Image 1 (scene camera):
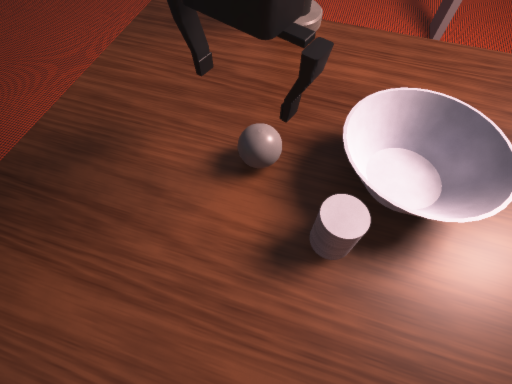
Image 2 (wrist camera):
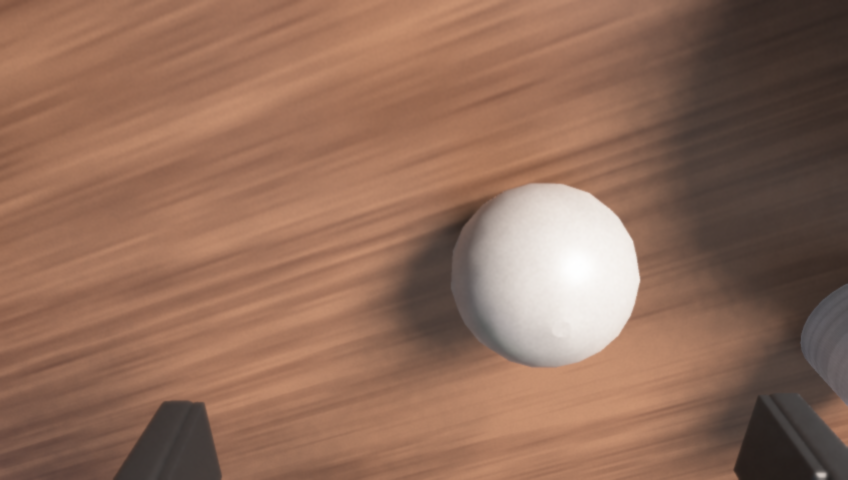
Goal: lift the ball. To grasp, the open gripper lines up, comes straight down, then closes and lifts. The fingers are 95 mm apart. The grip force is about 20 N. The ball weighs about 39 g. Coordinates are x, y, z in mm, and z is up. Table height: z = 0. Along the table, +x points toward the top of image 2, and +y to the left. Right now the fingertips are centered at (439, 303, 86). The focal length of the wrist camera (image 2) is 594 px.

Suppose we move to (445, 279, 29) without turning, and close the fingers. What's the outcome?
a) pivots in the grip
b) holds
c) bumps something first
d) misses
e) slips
b

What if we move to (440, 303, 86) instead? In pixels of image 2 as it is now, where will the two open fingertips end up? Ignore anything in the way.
(213, 435) and (745, 429)

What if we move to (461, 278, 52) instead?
(360, 240) and (806, 235)
